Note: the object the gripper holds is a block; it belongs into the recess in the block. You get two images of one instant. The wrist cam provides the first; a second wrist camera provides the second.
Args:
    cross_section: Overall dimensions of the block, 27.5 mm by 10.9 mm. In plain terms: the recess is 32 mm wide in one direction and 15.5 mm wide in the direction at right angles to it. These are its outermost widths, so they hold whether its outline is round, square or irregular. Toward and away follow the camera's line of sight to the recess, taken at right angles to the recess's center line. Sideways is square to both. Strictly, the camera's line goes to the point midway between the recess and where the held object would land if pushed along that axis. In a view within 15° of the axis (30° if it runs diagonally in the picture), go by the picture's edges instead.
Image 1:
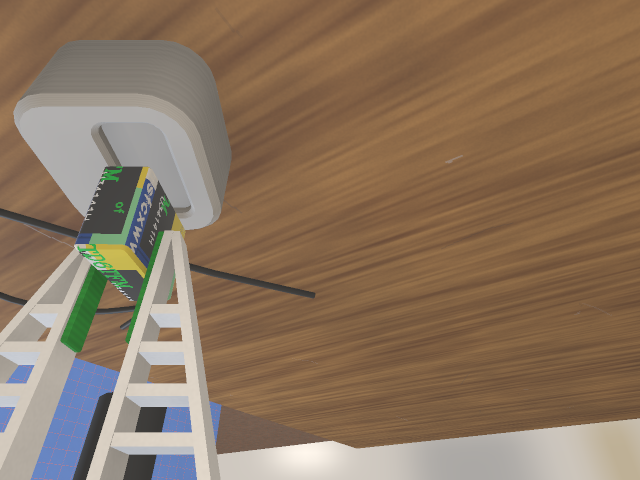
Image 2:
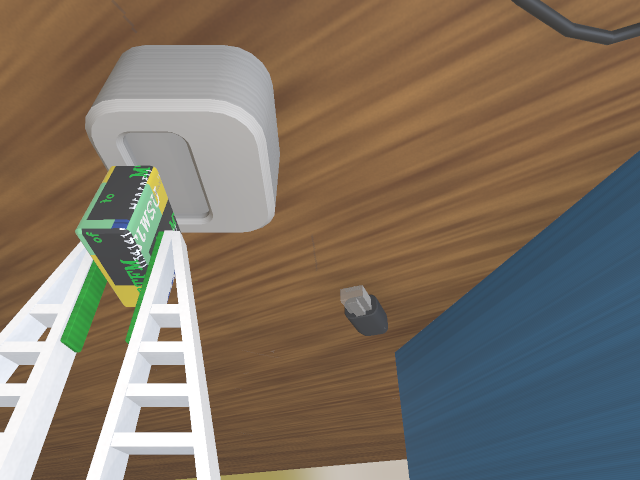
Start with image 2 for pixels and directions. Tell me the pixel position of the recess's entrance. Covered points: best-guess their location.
[169, 183]

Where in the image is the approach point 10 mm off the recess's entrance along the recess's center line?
[160, 212]

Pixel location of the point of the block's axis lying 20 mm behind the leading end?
[126, 269]

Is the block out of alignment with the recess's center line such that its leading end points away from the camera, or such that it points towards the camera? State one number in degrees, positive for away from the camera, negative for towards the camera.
5

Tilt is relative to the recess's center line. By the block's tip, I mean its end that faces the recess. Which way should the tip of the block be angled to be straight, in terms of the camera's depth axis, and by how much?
Toward the camera, 5°

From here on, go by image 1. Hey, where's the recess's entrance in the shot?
[148, 176]

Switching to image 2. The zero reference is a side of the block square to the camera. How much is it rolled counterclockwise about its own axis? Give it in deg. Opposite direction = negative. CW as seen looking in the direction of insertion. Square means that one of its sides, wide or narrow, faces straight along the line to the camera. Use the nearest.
31

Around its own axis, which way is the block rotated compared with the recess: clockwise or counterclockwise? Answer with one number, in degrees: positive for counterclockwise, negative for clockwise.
0

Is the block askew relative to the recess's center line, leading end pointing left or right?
right

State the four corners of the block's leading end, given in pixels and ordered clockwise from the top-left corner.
[113, 166], [154, 166], [183, 241], [149, 241]

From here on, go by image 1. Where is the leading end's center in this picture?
[150, 201]

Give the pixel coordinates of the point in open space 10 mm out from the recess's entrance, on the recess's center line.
[138, 205]

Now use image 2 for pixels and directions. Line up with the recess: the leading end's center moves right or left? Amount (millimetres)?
right, 2.3 mm

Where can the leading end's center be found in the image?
[151, 207]

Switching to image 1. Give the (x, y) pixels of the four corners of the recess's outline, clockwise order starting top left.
[91, 126], [157, 126], [193, 215], [141, 215]

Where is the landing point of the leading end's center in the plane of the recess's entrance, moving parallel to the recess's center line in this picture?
[158, 177]

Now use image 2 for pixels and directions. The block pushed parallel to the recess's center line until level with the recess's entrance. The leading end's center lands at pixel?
[159, 183]

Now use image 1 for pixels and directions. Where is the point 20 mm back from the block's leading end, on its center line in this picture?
[129, 273]

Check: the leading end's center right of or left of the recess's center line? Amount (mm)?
right, 2.3 mm
